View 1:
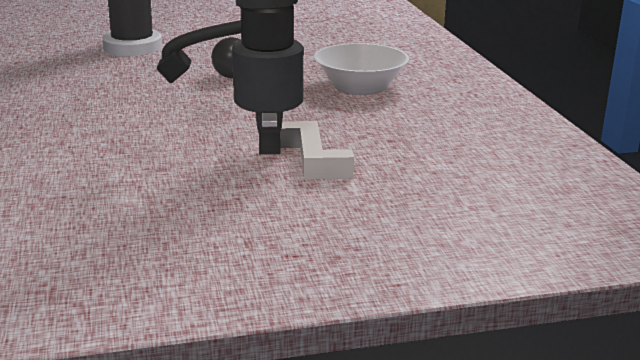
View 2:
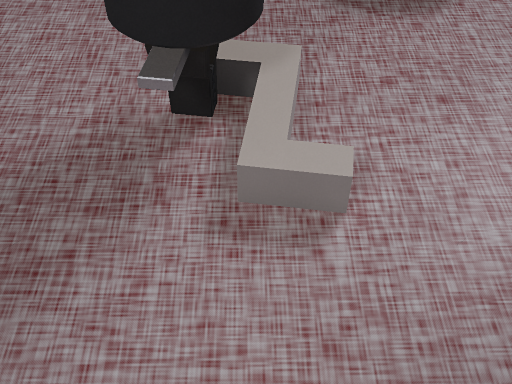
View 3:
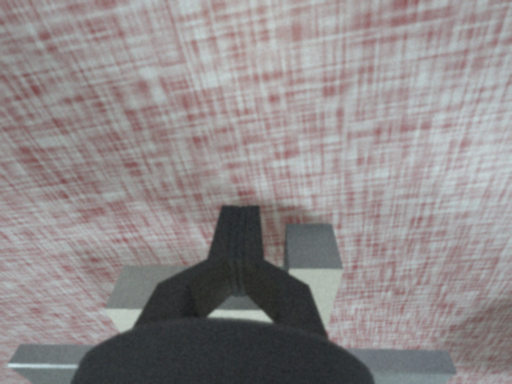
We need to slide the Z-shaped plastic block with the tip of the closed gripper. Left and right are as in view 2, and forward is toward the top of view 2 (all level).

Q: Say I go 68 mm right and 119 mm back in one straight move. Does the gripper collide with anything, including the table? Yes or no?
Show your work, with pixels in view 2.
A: Path of the gripper's tip: (194, 106) to (336, 282)
Height above the table: 4 mm to 4 mm
After 39 mm, a finger hits the Z-shaped plastic block at (248, 147).
Answer: Yes
